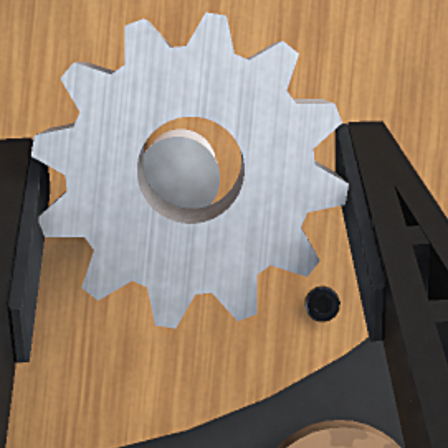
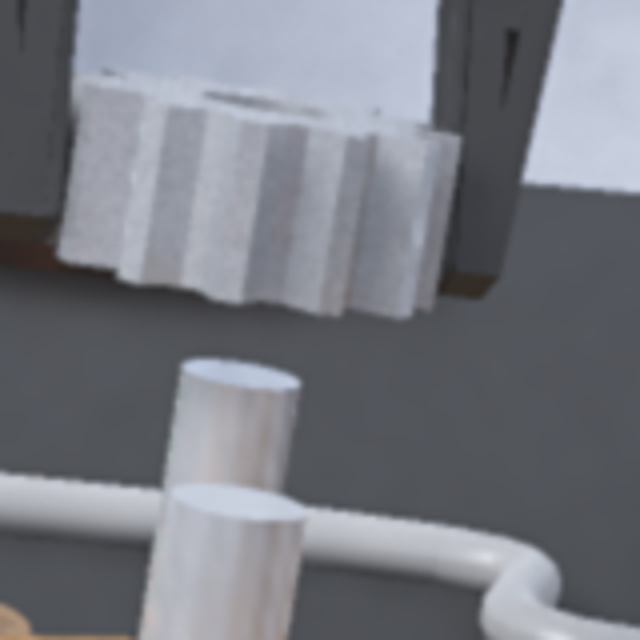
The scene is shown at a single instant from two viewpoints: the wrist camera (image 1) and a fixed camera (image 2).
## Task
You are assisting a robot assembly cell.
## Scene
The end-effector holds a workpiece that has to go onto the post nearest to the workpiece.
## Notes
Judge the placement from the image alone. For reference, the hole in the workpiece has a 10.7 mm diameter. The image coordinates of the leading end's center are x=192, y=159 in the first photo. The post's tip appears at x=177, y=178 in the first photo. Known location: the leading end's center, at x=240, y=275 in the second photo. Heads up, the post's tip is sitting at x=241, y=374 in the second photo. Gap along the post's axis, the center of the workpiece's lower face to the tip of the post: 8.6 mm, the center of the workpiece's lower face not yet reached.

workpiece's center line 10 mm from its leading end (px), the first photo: x=191, y=166
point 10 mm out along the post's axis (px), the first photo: x=176, y=184
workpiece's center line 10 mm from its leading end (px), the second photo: x=260, y=154
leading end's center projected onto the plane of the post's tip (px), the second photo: x=223, y=378
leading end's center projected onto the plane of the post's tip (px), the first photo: x=192, y=156

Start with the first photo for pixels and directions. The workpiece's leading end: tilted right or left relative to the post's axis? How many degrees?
0.5 degrees right

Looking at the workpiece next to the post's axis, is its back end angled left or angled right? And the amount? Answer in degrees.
0.5 degrees left

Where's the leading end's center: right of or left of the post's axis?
right

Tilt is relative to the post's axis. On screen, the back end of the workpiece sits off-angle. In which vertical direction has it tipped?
Down

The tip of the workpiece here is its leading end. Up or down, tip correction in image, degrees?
Down 1.6°

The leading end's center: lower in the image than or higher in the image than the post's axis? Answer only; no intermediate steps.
higher

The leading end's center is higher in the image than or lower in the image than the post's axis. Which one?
higher

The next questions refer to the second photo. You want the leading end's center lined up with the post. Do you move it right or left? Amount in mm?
1.4 mm right
